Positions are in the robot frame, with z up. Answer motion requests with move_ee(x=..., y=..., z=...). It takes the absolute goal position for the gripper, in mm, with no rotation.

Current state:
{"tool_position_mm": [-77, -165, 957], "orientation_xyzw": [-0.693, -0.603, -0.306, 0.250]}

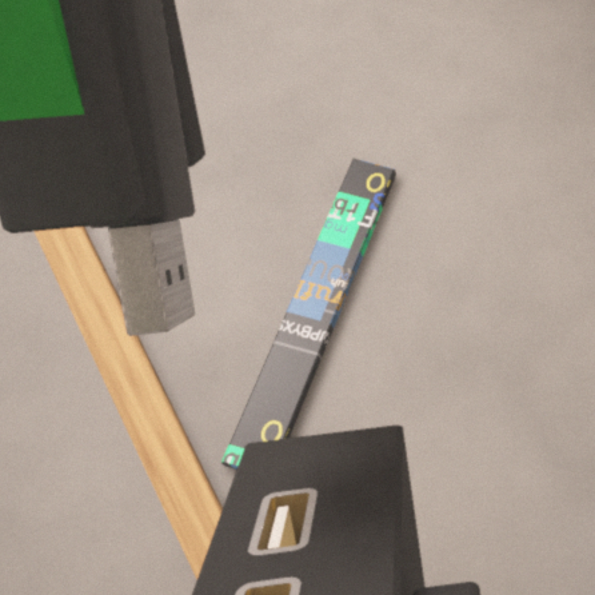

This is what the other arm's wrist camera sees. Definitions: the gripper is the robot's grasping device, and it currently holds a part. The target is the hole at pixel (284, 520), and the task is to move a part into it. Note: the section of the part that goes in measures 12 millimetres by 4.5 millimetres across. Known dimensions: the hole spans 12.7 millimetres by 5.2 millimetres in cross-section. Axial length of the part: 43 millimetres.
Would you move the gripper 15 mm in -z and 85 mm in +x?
move_ee(x=8, y=-165, z=942)
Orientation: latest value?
[-0.693, -0.603, -0.306, 0.250]
